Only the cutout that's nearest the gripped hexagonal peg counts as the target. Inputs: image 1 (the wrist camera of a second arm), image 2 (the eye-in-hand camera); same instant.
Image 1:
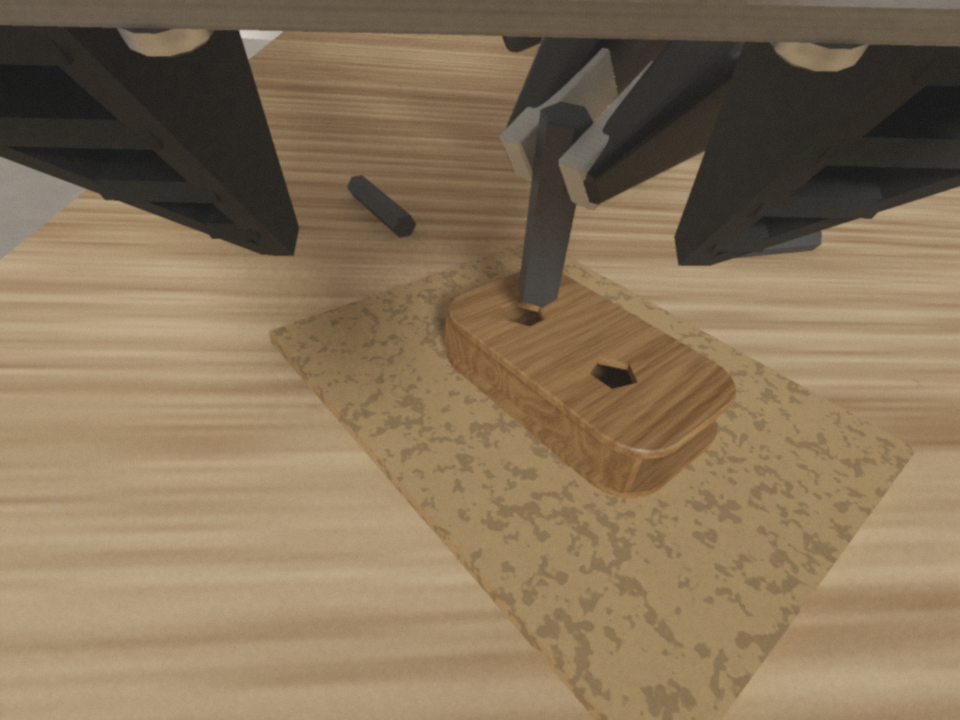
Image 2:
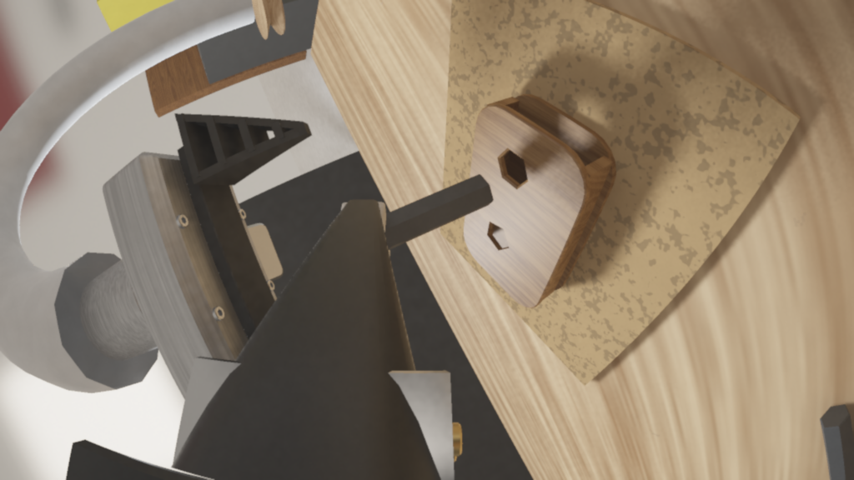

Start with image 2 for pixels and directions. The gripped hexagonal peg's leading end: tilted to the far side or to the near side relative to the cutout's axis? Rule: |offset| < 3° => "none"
Near side
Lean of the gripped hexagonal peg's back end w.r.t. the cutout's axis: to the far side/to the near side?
Far side
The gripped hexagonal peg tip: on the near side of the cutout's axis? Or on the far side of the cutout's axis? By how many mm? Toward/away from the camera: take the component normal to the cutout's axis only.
4.7 mm to the far side
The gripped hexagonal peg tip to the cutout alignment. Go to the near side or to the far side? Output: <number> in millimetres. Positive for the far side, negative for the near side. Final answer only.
-4.7
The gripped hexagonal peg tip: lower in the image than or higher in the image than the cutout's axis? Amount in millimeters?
1.9 mm lower
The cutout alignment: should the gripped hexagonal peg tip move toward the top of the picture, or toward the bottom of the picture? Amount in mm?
1.9 mm up
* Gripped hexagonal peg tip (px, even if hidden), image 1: (537, 294)
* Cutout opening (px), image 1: (523, 312)
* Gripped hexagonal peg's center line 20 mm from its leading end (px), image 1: (548, 227)
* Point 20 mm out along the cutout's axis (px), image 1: (534, 242)
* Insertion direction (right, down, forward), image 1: [-0.07, 0.78, 0.62]
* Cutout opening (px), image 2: (512, 169)
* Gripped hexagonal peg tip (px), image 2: (485, 189)
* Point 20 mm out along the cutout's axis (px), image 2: (457, 195)
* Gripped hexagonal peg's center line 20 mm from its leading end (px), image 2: (421, 217)
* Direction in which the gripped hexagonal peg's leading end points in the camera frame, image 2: [0.90, -0.41, 0.17]
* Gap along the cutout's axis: 8.4 mm
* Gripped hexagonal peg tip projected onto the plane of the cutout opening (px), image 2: (506, 179)
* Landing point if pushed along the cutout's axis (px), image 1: (532, 322)
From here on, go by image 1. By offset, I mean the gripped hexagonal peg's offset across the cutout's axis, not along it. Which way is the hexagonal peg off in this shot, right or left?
It's off to the right.
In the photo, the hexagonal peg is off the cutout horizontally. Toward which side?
The right side
